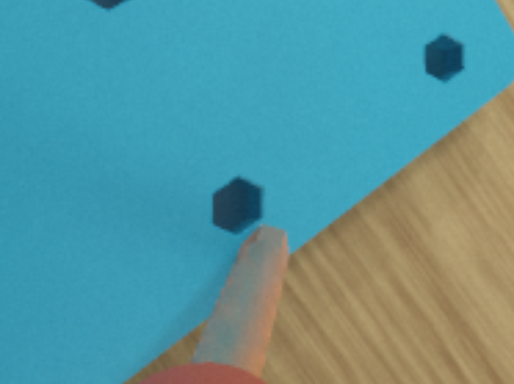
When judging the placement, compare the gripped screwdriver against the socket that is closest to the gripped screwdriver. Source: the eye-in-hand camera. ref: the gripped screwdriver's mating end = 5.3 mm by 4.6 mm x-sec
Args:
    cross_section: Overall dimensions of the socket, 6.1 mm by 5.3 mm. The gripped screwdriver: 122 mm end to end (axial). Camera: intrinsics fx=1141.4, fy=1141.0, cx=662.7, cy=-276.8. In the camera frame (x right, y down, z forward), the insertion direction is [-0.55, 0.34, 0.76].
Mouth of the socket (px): [238, 206]
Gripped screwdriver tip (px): [266, 248]
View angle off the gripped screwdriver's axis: 11°
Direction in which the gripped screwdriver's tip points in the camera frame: [-0.26, 0.22, 0.94]

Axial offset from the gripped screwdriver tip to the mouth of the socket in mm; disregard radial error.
Hard to tell when looking along the axis: probably 0 to 12 mm. A side view would help.
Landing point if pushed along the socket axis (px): [260, 247]
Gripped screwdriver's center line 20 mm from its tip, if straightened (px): [325, 250]

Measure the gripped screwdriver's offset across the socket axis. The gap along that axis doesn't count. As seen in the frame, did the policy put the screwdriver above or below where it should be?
Below

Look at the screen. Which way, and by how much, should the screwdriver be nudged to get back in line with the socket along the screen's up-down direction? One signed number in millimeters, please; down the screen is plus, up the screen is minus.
-4.3 mm

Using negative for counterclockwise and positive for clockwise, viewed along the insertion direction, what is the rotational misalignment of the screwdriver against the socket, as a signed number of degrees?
-10°

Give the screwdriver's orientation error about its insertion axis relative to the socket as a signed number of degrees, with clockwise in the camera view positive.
-10°

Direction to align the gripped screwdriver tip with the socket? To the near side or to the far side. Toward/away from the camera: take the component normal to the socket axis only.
Near side

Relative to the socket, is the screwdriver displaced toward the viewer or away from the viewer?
Away from the viewer

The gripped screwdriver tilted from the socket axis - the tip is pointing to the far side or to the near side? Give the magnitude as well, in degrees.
18° to the far side

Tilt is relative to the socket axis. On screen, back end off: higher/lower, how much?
Lower, 10°
